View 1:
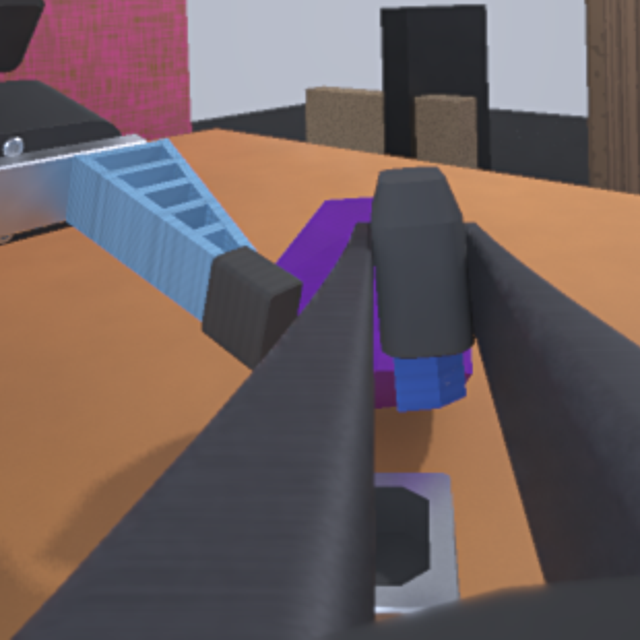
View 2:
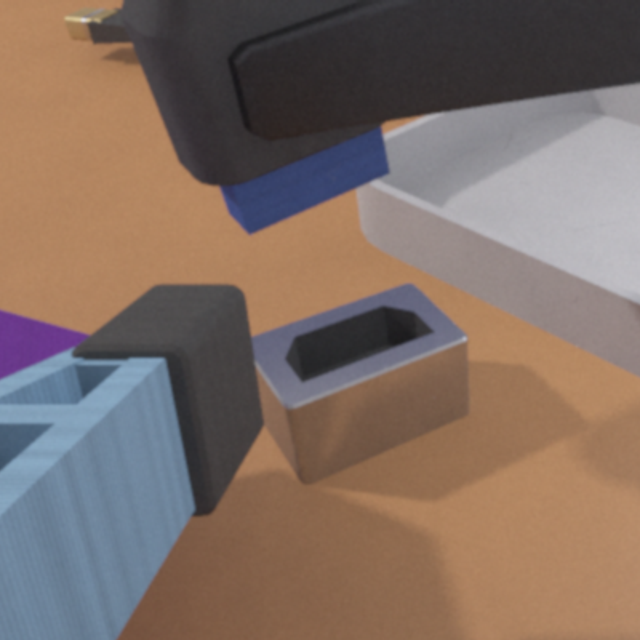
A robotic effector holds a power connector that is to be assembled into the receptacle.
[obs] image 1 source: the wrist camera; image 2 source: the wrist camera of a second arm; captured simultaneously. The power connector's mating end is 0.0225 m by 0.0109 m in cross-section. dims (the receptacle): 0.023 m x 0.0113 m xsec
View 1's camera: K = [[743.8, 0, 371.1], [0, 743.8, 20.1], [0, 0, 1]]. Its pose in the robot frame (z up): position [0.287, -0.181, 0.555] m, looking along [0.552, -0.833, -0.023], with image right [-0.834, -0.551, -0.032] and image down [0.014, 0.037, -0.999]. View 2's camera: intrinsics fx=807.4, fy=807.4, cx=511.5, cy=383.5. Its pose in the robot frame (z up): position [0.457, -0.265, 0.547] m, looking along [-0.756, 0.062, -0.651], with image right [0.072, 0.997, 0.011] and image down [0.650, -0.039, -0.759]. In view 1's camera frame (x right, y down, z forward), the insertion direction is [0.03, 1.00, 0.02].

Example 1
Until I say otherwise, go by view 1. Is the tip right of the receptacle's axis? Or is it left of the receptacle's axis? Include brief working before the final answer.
Tip at (428, 380), receptacle at (395, 531)
Gap along the axis ≈ 24.1 mm
Pushed straight in, it lands at (432, 523)
Its miss has a component of 37.8 px right
Scale that way ≈ 6.05 px/mm
Offset = 37.8 / 6.05 = 6.2 mm
Answer: Right
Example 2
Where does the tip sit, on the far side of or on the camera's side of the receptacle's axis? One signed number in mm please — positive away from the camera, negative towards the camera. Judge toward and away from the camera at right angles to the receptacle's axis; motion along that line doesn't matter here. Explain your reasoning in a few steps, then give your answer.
View 1: tip at (428, 380), receptacle at (395, 531)
View 2: tip at (304, 188), receptacle at (355, 338)
Let g be the gap along the axis, d the offset away from view 1's camera, and s the offset to the right in view 1
s ≈ 6.2 mm
In view 1 it looks 20.5 mm out along the axis: 0.81 g + 0.59 d - 0.02 s = 20.5
In view 2 it looks -4.1 mm across the axis (right is positive): -0.92 d - 0.38 s = -4.1
Solving: g = 24.1 mm, d = 1.9 mm
Answer: 1.9
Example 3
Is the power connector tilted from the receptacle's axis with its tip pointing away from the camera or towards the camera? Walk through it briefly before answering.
Tip at (428, 380)
30 mm back along its center line: (412, 197)
If it were straight, that would be at (422, 200)
The difference has a component of 5.4 px away from the camera
At about 1.59 px/mm, that's 5.4 / 1.59 = 3.4 mm
Its tail end leans asin(3.4 / 30) = 7° that way, so its tip points towards the camera
Answer: Towards
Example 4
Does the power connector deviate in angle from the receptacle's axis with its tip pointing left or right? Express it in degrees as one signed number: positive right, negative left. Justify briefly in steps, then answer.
Tip at (428, 380)
30 mm back along its center line: (412, 197)
If it were straight, that would be at (422, 200)
The difference has a component of 9.7 px left
At about 5.99 px/mm, that's 9.7 / 5.99 = 1.6 mm
Its tail end leans asin(1.6 / 30) = 3° that way, so its tip points right
Answer: 3
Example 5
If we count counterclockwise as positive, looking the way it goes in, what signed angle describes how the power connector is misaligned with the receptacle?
4°
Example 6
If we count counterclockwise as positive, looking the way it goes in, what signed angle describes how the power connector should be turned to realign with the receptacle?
-4°
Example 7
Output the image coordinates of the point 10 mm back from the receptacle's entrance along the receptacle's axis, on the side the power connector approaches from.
(393, 471)
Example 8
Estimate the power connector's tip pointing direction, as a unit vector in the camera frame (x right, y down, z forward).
[0.08, 0.99, -0.09]
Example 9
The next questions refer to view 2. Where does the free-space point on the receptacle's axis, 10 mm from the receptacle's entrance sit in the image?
(347, 285)
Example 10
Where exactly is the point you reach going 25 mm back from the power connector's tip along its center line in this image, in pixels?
(256, 12)
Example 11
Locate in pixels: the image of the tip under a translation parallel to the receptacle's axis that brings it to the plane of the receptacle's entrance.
(327, 323)
